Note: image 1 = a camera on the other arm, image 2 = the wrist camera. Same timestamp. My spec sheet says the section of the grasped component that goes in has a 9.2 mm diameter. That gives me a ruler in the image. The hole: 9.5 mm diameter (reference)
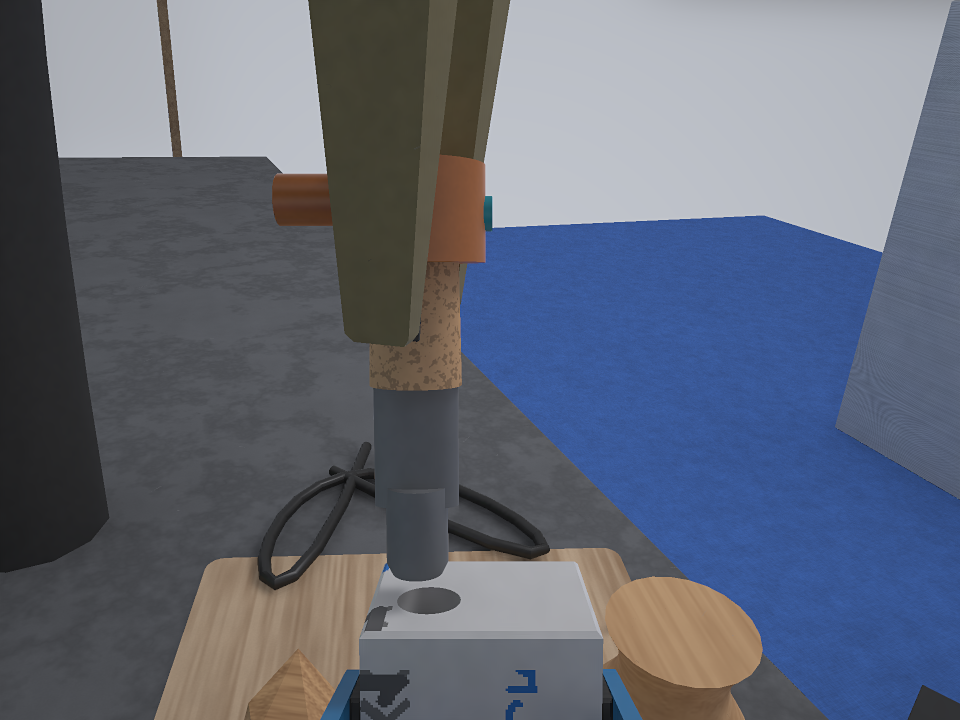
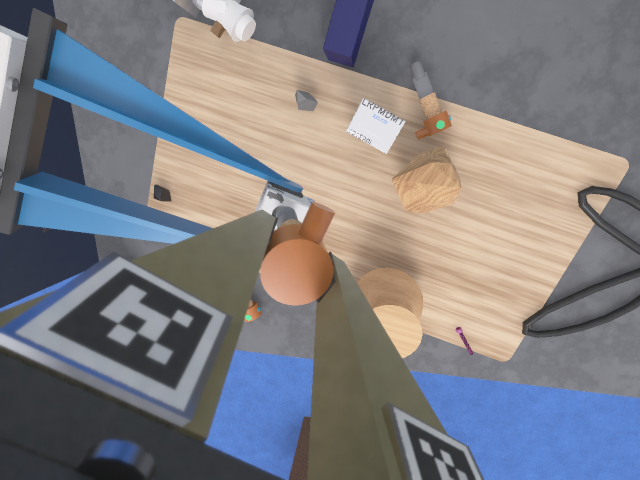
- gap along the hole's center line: 0.40 cm
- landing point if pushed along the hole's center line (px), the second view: (285, 212)
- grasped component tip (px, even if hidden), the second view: (286, 215)
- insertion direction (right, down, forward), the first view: [0.00, 0.99, 0.11]
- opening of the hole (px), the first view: (429, 600)
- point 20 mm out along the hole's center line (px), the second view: (284, 229)
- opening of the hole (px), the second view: (282, 215)
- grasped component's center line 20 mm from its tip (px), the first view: (416, 440)
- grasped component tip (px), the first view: (417, 571)
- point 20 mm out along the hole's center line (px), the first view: (427, 468)
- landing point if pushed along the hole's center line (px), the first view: (418, 597)
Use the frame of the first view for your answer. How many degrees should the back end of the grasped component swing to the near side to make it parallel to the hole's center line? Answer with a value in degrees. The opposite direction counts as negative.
0.0
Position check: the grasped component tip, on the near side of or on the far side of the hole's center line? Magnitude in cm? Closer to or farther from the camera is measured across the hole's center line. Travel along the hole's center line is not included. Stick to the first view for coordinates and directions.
far side, 0.11 cm
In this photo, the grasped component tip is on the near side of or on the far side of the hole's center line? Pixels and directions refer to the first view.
far side
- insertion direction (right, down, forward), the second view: [-0.13, -0.34, 0.93]
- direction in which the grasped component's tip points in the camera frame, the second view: [-0.13, -0.34, 0.93]
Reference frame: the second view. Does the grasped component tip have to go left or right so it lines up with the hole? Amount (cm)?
left, 0.18 cm
